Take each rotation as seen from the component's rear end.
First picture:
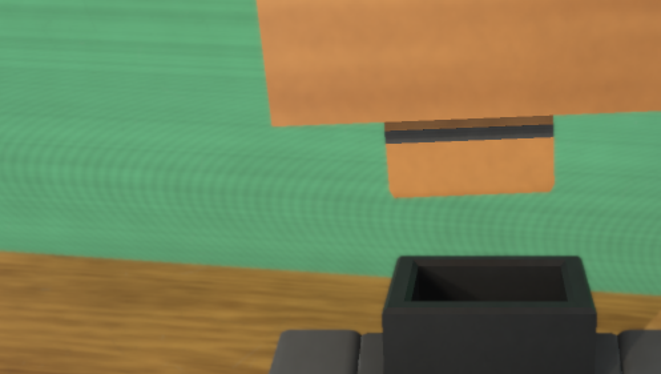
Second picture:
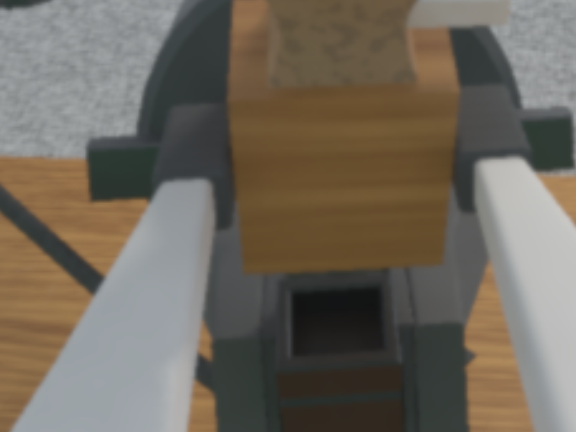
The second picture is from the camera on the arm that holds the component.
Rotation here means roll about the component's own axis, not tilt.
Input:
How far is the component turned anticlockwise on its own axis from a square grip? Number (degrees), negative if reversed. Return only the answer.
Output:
0
